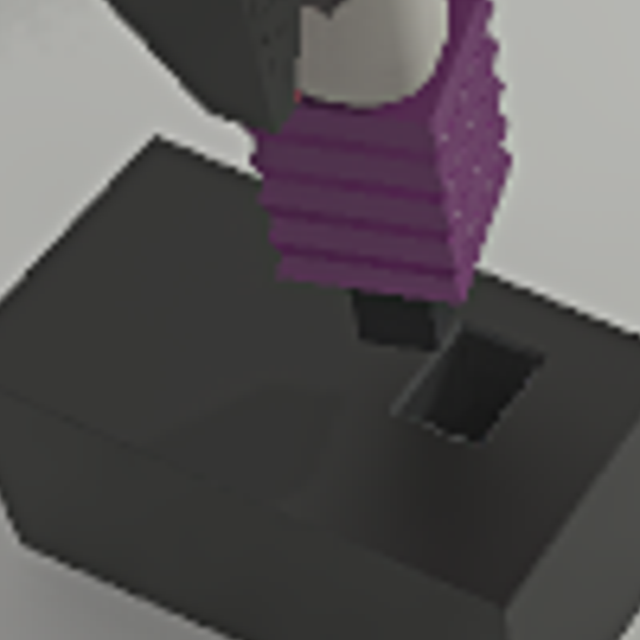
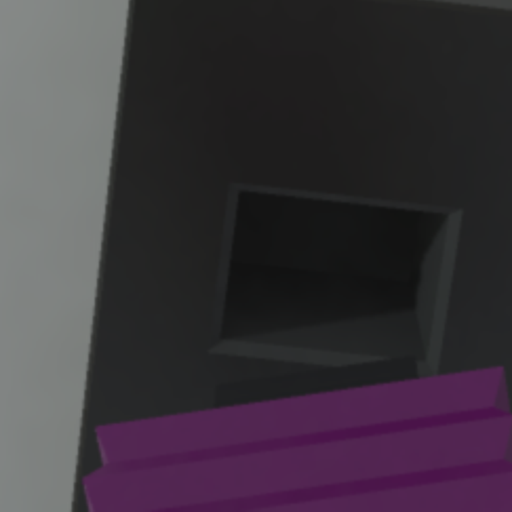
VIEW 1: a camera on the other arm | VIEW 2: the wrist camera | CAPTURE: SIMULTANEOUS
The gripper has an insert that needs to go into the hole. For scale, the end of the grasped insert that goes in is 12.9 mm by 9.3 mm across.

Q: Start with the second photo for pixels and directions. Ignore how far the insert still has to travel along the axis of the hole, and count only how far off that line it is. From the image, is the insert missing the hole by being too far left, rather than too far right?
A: Yes
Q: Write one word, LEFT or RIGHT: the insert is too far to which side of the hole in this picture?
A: LEFT
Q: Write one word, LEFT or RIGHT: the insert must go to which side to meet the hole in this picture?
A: RIGHT
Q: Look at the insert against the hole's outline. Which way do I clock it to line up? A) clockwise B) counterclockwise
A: A
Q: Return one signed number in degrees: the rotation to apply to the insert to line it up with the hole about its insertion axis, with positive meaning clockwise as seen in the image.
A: 17
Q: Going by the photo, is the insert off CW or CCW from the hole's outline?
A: It's off 17° CCW.
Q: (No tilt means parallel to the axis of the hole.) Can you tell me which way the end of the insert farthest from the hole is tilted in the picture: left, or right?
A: Left
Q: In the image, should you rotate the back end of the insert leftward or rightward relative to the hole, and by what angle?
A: Rightward, 2°
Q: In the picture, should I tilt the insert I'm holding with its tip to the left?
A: Yes
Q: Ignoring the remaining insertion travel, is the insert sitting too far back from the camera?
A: Yes.
